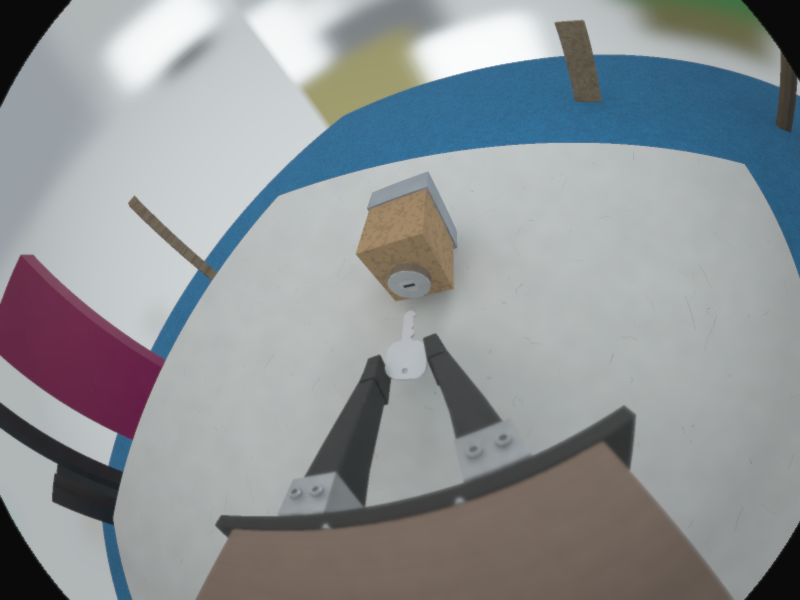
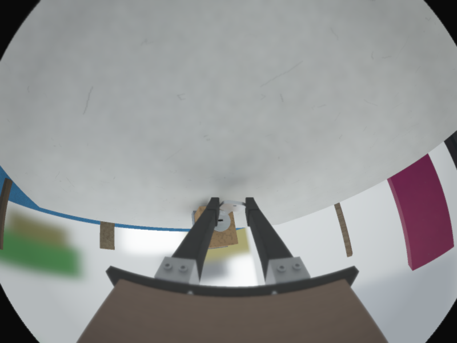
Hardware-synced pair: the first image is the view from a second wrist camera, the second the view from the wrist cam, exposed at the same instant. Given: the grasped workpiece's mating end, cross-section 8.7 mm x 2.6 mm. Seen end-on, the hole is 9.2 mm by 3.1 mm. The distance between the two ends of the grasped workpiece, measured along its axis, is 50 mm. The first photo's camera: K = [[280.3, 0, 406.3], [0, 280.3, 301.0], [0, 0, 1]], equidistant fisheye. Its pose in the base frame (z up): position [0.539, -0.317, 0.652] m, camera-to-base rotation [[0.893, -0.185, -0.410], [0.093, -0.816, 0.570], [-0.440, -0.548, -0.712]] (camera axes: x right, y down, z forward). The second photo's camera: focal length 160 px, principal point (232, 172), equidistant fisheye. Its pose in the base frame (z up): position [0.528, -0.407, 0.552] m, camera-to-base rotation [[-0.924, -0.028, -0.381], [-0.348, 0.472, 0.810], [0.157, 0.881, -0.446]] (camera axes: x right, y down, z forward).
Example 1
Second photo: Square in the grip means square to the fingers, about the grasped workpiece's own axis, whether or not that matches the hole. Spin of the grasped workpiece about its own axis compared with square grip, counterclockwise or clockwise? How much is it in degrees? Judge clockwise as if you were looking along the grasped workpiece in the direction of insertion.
Hard to tell from this view: probably between 9° clockwise and 20° counterclockwise. I'd look again from closer, or from another side.
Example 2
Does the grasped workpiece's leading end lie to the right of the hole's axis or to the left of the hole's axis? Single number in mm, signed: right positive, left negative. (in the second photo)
-2.3
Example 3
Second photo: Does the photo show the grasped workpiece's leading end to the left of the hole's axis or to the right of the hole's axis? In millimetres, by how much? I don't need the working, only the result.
Left, 2.3 mm
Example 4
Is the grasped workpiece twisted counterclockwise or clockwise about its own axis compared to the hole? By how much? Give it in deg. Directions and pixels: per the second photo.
Unclear from this view: probably between 29° clockwise and 1° counterclockwise. I'd look again from closer, or from another side.
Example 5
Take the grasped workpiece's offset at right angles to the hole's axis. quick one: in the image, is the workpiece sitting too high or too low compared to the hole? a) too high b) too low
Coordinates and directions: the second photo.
a
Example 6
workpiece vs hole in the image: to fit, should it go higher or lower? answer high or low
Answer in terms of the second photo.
low
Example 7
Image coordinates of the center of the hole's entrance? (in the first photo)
(409, 285)
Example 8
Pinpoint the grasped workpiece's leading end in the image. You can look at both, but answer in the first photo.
(410, 311)
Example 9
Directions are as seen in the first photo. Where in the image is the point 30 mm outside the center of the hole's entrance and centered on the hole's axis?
(405, 320)
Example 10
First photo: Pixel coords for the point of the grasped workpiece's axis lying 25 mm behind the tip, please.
(408, 343)
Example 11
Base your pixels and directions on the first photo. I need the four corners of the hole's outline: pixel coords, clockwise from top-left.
(402, 285), (413, 283), (415, 285), (404, 288)
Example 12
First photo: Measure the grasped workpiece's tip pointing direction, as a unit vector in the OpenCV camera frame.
[0.08, -0.81, 0.58]
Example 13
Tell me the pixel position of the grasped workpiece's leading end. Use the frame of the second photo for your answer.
(222, 214)
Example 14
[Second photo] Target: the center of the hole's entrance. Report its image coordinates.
(220, 220)
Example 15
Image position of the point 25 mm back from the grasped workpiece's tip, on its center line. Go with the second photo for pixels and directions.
(228, 209)
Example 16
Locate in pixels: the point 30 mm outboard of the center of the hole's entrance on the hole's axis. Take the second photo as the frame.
(226, 215)
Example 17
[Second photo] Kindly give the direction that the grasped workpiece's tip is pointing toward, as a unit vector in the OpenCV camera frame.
[-0.34, 0.47, 0.82]
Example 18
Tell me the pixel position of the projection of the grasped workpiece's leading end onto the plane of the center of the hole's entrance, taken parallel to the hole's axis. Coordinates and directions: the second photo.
(218, 217)
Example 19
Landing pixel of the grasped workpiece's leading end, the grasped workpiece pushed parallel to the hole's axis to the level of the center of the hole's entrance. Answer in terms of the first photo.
(413, 288)
